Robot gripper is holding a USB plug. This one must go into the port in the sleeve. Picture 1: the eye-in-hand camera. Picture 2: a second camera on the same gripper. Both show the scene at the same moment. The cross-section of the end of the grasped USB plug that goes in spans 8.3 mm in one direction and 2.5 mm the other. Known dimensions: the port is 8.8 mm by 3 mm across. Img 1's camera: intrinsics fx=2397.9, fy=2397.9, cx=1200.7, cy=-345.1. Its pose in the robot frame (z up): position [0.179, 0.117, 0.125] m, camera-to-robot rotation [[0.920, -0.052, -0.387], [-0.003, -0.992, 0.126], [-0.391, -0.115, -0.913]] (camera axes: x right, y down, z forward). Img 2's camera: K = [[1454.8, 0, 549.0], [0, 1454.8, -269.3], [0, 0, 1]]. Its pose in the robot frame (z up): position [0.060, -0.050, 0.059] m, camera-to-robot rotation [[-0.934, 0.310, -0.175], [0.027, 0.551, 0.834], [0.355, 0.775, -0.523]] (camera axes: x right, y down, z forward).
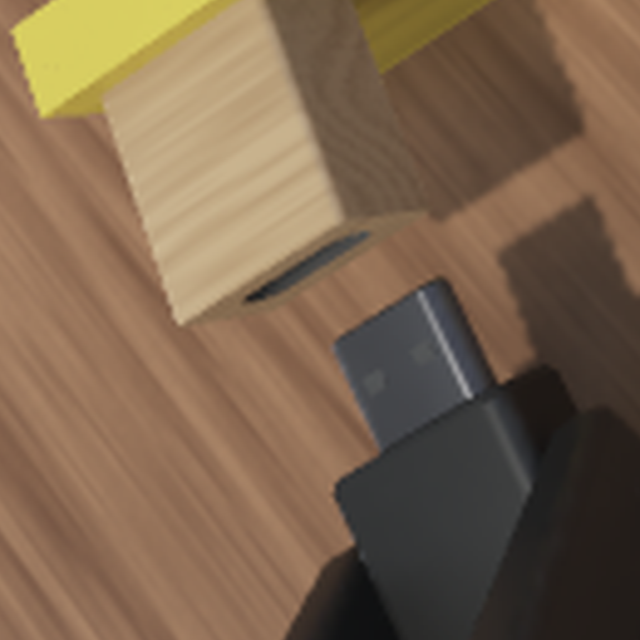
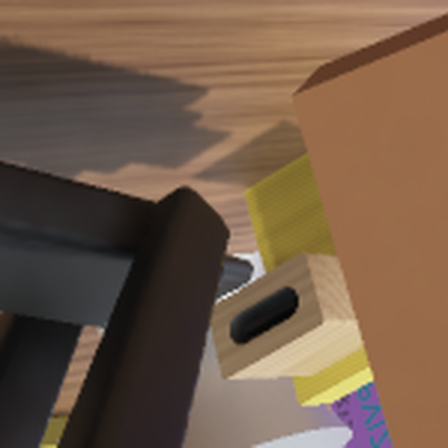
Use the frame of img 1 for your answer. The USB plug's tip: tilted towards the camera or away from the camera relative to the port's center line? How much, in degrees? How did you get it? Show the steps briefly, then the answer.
Tip at (388, 308)
10 mm back along its center line: (464, 471)
If it were straight, that would be at (450, 477)
The difference has a component of 2.2 px away from the camera
At about 2.45 px/mm, that's 2.2 / 2.45 = 0.9 mm
Its back end leans asin(0.9 / 10) = 5° that way, so its tip points towards the camera
=> 5 deg towards

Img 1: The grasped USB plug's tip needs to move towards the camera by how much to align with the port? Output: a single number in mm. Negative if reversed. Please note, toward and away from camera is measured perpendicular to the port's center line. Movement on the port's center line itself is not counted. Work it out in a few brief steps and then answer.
Img 1: tip at (388, 308), port at (306, 267)
Img 2: tip at (222, 285), port at (263, 315)
Let g be the gap along the axis, d the offset away from img 1's camera, and s the offset to the right in img 1
s ≈ 3.2 mm
In img 1 it looks 3.9 mm out along the axis: 0.97 g + 0.22 d = 3.9
In img 2 it looks -2.7 mm across the axis (down is positive): -0.96 d - 0.29 s = -2.7
Solving: g = 3.6 mm, d = 1.8 mm
=> 1.8

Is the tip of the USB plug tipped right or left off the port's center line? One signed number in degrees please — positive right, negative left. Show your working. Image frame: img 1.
Tip at (388, 308)
10 mm back along its center line: (464, 471)
If it were straight, that would be at (450, 477)
The difference has a component of 16.0 px right
At about 19.56 px/mm, that's 16.0 / 19.56 = 0.8 mm
Its back end leans asin(0.8 / 10) = 5° that way, so its tip points left
=> -5

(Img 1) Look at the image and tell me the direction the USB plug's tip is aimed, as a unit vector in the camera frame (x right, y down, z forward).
[-0.49, -0.85, 0.18]

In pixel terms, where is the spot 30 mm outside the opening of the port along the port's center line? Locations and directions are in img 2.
(32, 313)

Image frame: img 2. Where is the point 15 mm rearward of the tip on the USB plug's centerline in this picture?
(110, 261)

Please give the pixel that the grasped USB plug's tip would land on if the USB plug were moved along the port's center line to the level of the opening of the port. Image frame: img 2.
(245, 286)

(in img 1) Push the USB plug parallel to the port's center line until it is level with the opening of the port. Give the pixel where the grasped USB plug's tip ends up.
(366, 251)

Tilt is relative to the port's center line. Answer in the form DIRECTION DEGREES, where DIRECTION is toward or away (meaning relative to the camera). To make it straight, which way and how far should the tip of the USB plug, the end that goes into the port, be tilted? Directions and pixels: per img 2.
away 3

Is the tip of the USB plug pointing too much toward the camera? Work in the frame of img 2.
Yes
